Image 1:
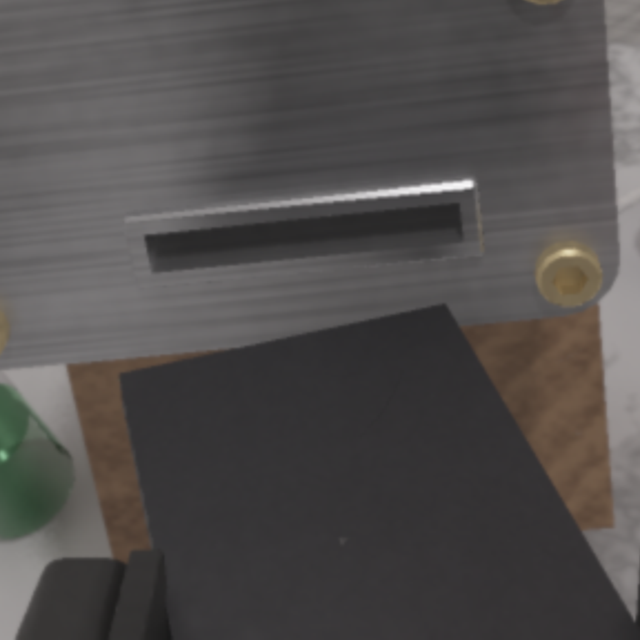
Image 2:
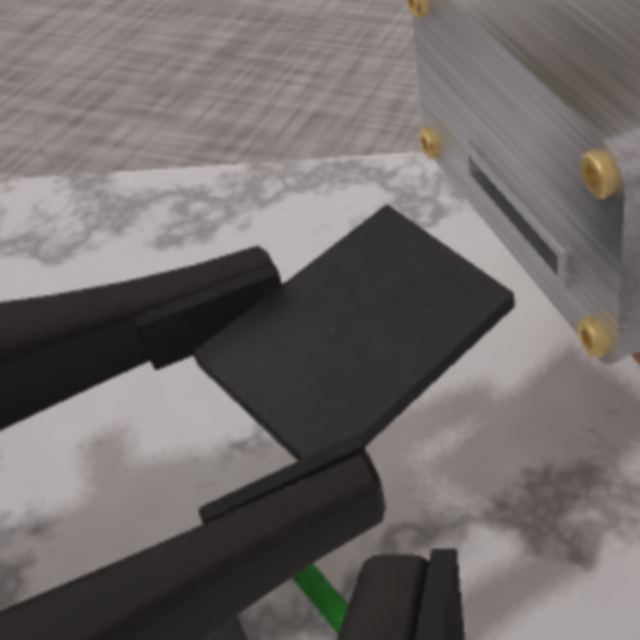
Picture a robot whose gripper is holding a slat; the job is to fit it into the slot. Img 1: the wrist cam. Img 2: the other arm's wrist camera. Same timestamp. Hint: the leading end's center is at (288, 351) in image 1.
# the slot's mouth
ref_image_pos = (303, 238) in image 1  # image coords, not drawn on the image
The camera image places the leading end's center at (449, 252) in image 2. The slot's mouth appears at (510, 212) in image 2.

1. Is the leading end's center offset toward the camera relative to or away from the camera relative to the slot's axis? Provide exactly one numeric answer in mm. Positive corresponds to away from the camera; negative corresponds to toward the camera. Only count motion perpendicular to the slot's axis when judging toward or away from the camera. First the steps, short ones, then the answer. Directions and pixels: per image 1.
Image 1: leading end at (288, 351), slot at (303, 238)
Image 2: leading end at (449, 252), slot at (510, 212)
Let g be the gap along the axis, d the offset away from image 1's camera, and s the offset to the right in image 1
s ≈ -0.1 mm
In image 1 it looks 10.6 mm out along the axis: 0.5 g + 0.87 d = 10.6
In image 2 it looks 12.4 mm out along the axis: 0.94 g + 0.3 d - 0.19 s = 12.4
Solving: g = 11.4 mm, d = 5.7 mm
Final answer: 5.7

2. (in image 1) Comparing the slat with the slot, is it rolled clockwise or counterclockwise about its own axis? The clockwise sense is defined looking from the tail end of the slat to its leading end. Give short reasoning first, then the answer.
Across its leading end, its midline runs from (120, 388) to (444, 317)
Matched to the slot, that would run from (122, 401) to (443, 304)
So it's rolled about 6° clockwise
Final answer: Clockwise

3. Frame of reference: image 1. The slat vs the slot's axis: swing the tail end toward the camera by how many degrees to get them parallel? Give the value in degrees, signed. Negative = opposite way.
3
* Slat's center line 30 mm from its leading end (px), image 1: (390, 612)
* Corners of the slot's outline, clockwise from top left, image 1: (143, 234), (459, 202), (463, 242), (151, 273)
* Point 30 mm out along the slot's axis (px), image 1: (278, 430)
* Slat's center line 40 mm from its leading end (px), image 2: (263, 409)
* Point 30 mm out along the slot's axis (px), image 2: (348, 272)
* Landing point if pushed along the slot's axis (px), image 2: (507, 230)
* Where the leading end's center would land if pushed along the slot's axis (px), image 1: (296, 285)
